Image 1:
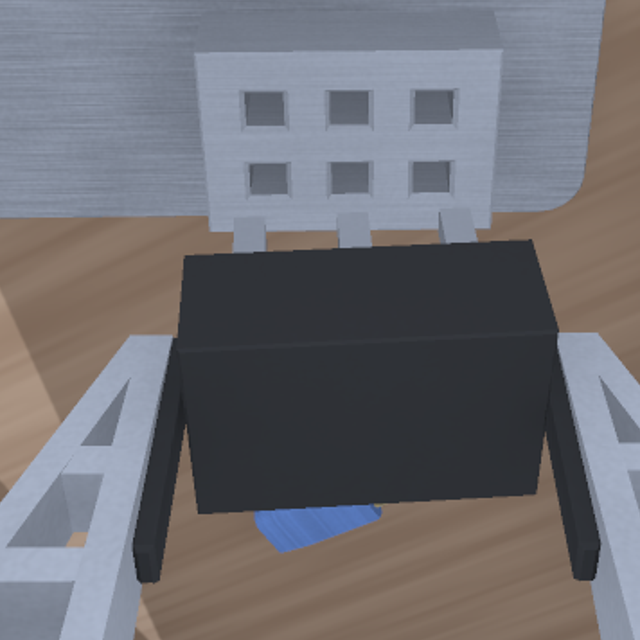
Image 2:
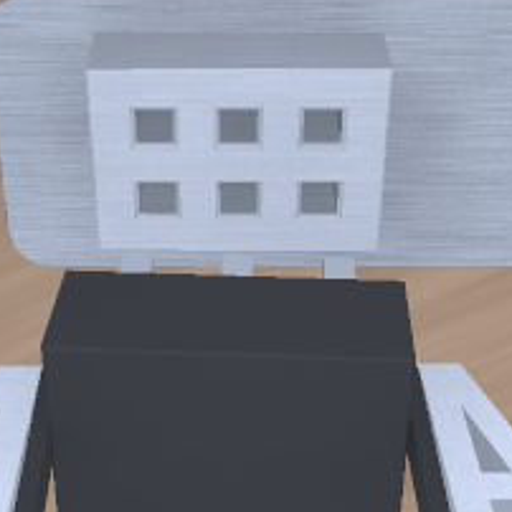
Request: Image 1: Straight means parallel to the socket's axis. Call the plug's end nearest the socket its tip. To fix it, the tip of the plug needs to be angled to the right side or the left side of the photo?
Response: It needs to be angled to the right side.
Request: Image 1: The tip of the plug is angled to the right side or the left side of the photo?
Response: It is angled to the left side.
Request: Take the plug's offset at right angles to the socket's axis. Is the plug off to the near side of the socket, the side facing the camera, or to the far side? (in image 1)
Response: near
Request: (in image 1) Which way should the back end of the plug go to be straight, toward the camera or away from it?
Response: Toward the camera, by 3°.
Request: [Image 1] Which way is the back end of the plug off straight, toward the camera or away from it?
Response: Away from the camera, by 3°.
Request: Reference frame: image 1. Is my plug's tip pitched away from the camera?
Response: No.
